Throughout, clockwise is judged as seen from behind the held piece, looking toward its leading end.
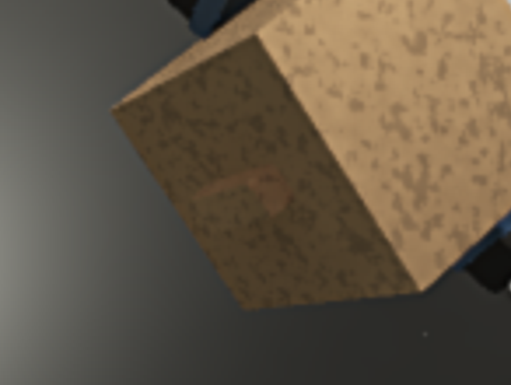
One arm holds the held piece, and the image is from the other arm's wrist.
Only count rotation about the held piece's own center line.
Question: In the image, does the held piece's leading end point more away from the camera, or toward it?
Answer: Toward

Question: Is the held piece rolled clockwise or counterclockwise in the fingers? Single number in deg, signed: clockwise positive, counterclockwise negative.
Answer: -23.7

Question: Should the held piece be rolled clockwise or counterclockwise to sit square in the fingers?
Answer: Clockwise
